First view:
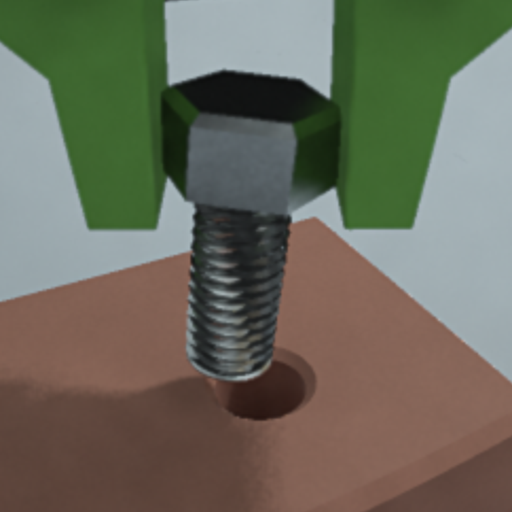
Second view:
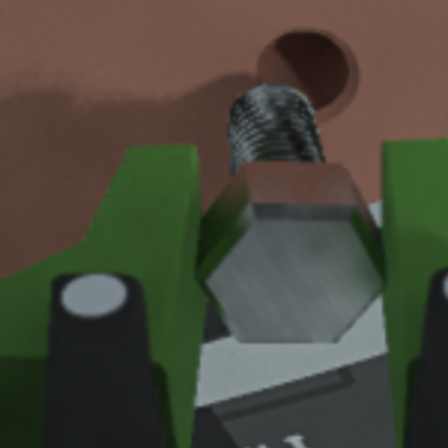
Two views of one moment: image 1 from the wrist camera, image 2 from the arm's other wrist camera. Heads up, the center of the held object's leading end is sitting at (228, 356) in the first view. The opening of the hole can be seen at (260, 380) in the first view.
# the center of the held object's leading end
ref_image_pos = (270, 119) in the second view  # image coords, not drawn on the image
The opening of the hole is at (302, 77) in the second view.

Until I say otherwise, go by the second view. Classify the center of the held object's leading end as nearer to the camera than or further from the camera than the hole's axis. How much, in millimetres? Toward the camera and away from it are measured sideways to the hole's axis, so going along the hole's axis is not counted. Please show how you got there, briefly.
The second view: tip at (270, 119), hole at (302, 77)
The first view: tip at (228, 356), hole at (260, 380)
Let g be the gap along the axis, d the offset away from the second view's camera, and s the offset to the right in the second view
s ≈ -3.5 mm
In the second view it looks 4.7 mm out along the axis: 0.48 g + 0.87 d + 0.03 s = 4.7
In the first view it looks 2.7 mm out along the axis: 0.74 g - 0.67 d - 0.02 s = 2.7
Solving: g = 5.7 mm, d = 2.4 mm
Answer: Further, 2.4 mm
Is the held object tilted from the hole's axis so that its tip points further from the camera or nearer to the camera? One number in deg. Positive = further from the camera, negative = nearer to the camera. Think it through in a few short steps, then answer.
If it were straight, the held object would be seen about 31° from end-on
It's seen about 29° from end-on
Its tail end leans 31 - 29 = 2° nearer to the camera, so its tip points further from the camera
Answer: 2
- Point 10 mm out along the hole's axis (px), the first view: (261, 313)
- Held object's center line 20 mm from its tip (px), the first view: (244, 194)
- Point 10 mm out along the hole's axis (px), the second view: (302, 122)
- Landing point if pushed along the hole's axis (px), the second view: (271, 94)
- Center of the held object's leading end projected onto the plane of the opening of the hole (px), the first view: (229, 393)
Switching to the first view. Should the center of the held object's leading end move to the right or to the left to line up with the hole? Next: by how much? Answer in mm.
Right, 3.6 mm
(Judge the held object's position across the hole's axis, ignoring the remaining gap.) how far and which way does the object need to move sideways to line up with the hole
3.6 mm right
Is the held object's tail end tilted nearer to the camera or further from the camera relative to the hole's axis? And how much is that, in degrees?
Further, 2°
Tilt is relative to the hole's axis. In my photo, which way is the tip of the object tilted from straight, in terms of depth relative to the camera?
Toward the camera
